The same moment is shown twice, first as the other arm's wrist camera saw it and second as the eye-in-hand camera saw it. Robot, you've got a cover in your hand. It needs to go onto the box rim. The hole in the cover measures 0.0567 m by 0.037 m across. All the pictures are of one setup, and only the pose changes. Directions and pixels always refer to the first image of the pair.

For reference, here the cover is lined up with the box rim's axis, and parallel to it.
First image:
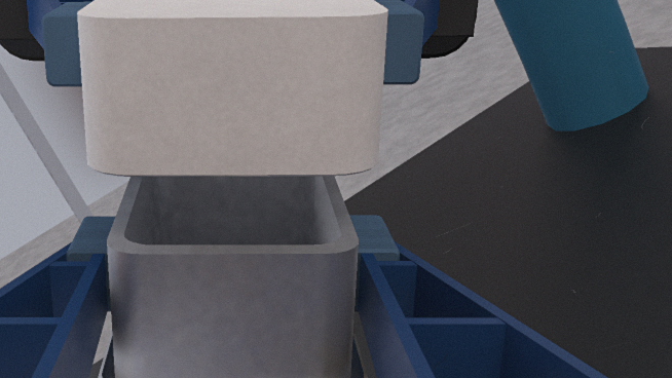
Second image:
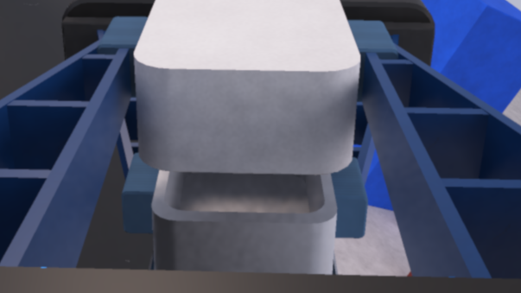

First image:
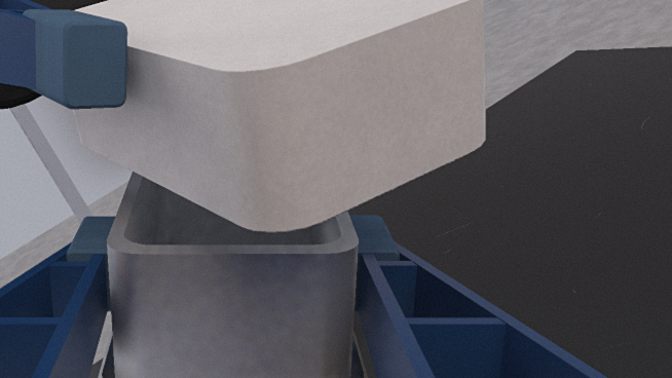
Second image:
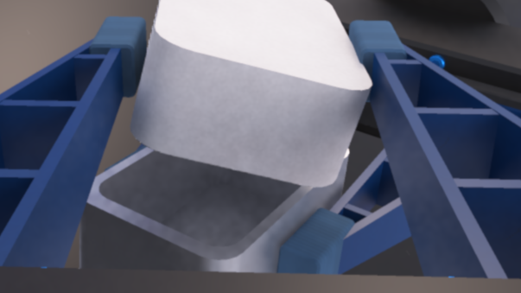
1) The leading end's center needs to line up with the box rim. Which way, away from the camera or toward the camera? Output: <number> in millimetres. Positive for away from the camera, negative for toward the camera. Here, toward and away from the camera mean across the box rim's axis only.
8.0

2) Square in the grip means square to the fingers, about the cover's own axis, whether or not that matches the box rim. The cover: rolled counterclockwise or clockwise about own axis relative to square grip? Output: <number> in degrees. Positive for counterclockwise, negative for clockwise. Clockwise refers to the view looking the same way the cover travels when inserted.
3
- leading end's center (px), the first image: (263, 137)
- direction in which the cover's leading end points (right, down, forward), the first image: [0.16, 0.87, 0.47]

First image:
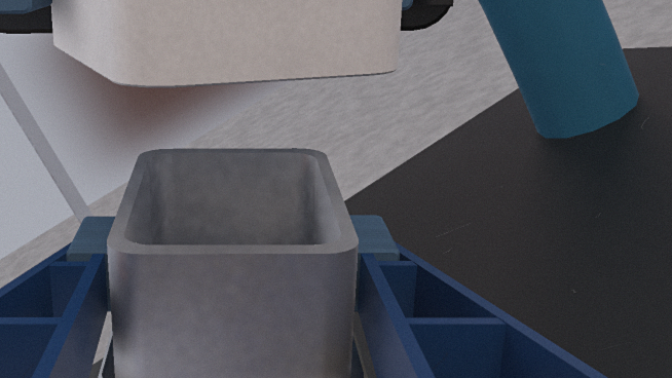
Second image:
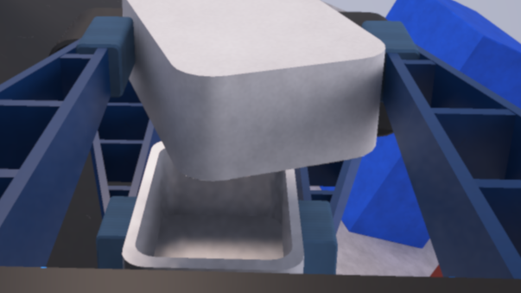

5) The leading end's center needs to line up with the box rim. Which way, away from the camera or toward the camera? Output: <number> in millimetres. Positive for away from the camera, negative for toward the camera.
0.4

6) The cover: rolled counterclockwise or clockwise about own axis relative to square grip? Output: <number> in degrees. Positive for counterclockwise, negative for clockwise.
20
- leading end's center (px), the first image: (204, 55)
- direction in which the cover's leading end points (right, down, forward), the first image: [0.01, 0.94, 0.34]

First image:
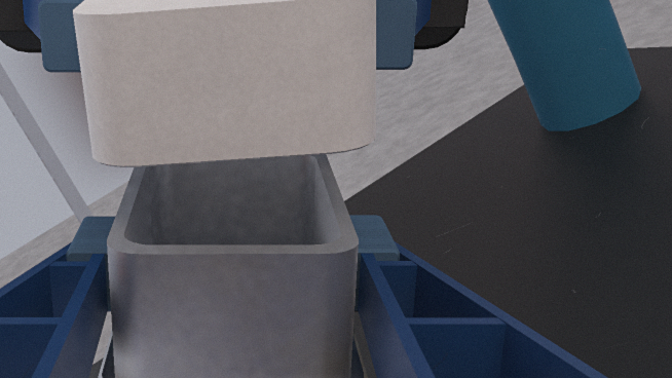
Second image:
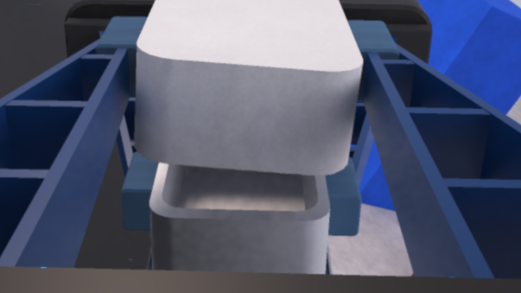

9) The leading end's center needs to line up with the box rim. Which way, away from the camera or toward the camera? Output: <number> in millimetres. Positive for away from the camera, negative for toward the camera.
-3.6

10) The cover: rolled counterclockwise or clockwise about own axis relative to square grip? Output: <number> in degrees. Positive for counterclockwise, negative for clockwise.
0
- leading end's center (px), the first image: (232, 107)
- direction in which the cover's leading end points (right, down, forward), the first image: [0.08, 0.91, 0.40]
